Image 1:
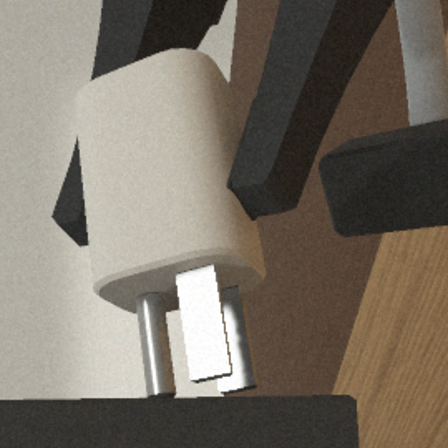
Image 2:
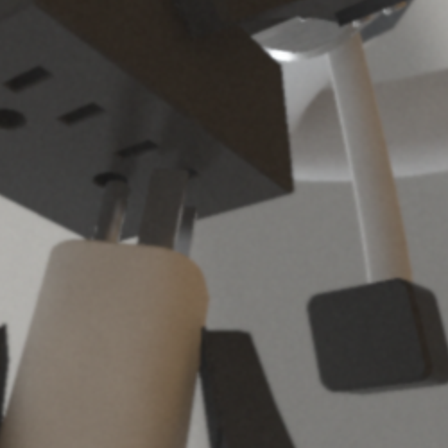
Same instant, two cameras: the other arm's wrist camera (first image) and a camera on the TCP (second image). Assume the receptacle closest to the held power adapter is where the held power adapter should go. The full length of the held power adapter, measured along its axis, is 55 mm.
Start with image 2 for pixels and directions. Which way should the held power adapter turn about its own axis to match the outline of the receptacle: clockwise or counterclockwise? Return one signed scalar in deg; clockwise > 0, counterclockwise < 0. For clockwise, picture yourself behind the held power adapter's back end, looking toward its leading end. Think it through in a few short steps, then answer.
Across its leading end, its midline runs from (107, 184) to (192, 190)
Matched to the receptacle, that would run from (115, 194) to (185, 179)
So it's rolled about 26° clockwise
Answer: -26
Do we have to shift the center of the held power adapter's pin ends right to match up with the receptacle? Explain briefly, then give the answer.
Leading end at (149, 187), receptacle at (134, 172)
Gap along the axis ≈ 1.4 mm
Pushed straight in, it lands at (149, 180)
Its miss has a component of 14.2 px right
Scale that way ≈ 5.39 px/mm
Offset = 14.2 / 5.39 = 2.6 mm
Answer: No
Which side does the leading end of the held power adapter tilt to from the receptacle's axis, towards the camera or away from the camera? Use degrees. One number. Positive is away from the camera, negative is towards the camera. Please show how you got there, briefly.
If it were straight, the held power adapter would be seen about 63° from end-on
It's seen about 59° from end-on
Its back end leans 63 - 59 = 4° towards the camera, so its leading end points away from the camera
Answer: 4
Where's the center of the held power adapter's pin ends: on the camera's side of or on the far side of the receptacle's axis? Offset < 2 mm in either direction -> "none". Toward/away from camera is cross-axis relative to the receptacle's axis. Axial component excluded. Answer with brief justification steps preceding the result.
Image 2: leading end at (149, 187), receptacle at (134, 172)
Image 1: leading end at (195, 391), receptacle at (192, 401)
Let g be the gap along the axis, d the offset away from image 2's camera, and s the offset to the right in image 2
s ≈ 2.6 mm
In image 2 it looks 2.8 mm out along the axis: 0.88 g + 0.47 d = 2.8
In image 1 it looks 0.5 mm across the axis (right is positive): -0.53 d + 0.85 s = 0.5
Solving: g = 1.5 mm, d = 3.2 mm
Answer: Far side
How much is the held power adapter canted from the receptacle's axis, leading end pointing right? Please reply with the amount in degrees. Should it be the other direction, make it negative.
10
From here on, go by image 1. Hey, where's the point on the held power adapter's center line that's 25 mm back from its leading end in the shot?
(175, 247)
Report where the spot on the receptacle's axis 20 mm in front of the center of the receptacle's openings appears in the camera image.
(189, 282)
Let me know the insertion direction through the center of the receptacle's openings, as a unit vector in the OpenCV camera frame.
[0.01, 0.99, -0.17]
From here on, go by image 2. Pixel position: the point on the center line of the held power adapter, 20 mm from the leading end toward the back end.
(128, 284)
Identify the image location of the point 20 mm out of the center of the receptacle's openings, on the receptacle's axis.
(133, 275)
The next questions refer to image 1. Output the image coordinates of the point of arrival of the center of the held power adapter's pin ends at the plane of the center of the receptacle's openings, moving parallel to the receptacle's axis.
(196, 401)
